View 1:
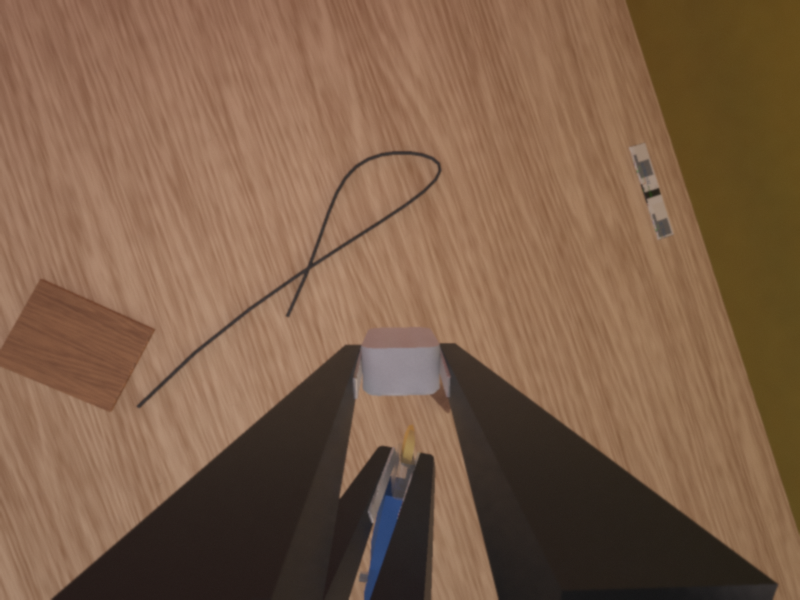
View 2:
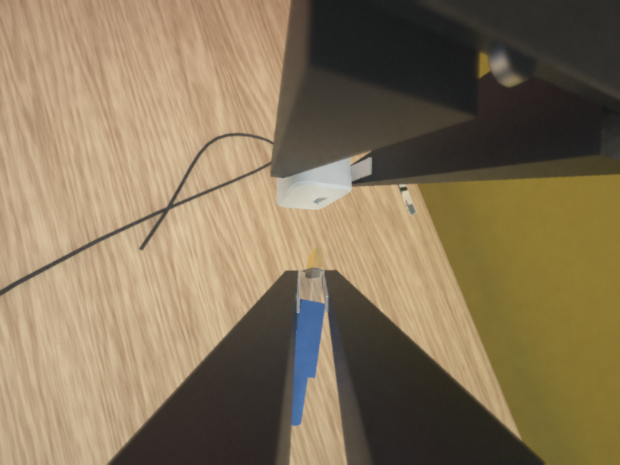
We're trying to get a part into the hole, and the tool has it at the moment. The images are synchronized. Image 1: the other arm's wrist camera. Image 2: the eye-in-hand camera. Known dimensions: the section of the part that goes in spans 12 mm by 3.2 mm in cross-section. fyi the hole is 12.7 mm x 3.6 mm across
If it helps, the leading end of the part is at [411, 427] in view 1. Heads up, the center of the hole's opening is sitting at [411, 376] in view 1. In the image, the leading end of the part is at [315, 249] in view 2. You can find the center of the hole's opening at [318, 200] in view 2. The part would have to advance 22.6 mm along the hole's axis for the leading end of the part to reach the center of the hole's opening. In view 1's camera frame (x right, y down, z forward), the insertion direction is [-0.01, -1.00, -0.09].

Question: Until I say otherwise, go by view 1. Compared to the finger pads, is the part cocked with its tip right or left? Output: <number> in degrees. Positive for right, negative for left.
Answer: 10
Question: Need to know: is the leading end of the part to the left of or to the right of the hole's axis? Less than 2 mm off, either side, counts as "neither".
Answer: neither
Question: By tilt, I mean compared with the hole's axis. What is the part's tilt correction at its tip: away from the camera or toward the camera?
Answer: The tip needs 6° toward the camera.
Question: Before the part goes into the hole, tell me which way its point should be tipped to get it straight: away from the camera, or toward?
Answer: Toward
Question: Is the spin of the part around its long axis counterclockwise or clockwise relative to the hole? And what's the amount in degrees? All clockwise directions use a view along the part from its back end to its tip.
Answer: 2° clockwise
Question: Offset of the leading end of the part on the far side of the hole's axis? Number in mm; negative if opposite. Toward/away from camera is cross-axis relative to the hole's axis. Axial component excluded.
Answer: 4.4
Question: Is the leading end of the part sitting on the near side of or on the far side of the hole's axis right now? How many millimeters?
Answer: 4.4 mm to the far side
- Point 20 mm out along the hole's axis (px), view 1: [412, 426]
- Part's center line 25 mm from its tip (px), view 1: [398, 488]
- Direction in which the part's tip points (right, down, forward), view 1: [0.21, -0.98, 0.00]
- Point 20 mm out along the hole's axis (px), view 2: [319, 242]
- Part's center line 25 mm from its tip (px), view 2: [307, 302]
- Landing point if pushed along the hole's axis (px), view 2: [314, 203]
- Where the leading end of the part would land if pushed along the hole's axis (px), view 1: [411, 372]
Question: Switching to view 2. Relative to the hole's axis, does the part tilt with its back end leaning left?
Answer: Yes
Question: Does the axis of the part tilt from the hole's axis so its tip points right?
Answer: Yes
